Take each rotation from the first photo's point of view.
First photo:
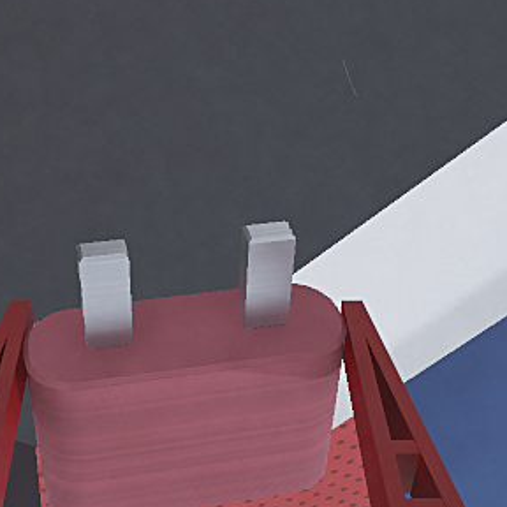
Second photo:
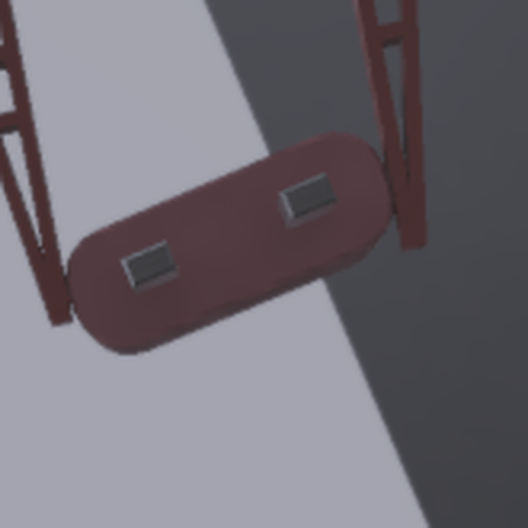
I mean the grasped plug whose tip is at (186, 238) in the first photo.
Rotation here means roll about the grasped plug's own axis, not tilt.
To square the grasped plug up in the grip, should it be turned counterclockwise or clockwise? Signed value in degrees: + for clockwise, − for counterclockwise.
11.0

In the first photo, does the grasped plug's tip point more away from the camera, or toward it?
Toward
